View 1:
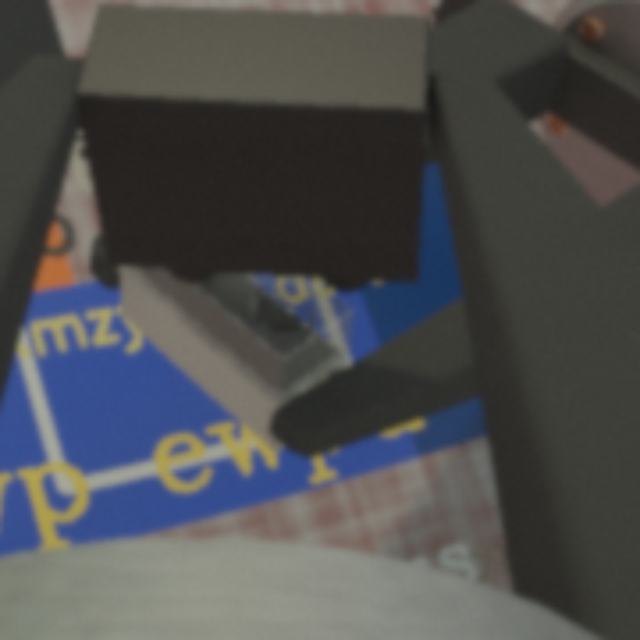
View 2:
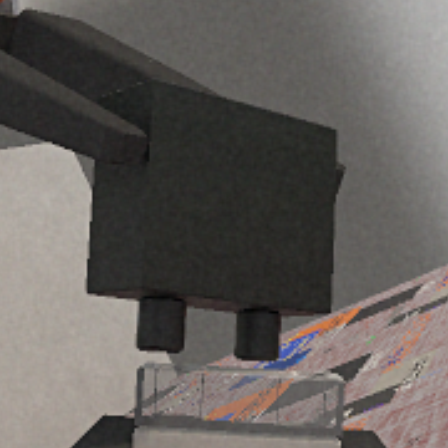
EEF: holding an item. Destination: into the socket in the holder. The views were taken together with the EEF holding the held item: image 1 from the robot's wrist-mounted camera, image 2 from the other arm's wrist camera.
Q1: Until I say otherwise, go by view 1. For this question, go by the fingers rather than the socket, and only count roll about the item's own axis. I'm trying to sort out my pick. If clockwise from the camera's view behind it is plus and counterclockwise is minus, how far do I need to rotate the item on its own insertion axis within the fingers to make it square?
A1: -5°
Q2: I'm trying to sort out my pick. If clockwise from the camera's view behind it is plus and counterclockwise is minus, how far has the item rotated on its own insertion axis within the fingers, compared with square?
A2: 5°
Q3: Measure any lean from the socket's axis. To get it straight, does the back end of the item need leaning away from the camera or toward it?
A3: Away from the camera
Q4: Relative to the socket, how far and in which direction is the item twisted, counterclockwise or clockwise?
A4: It's twisted 40° counterclockwise.
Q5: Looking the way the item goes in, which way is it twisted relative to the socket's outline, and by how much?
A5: Counterclockwise, 40°
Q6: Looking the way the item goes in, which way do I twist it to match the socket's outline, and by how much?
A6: Clockwise, 40°
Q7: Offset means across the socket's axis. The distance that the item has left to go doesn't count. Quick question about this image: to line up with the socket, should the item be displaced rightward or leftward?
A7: It should be displaced leftward.
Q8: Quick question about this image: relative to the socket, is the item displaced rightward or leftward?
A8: It's displaced rightward.
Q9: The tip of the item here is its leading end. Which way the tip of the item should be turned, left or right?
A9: It should be turned to the left.
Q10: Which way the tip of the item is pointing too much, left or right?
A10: It points too much to the right.
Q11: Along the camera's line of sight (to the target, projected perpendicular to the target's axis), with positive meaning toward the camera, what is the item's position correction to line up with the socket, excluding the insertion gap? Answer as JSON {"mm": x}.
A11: {"mm": -3}
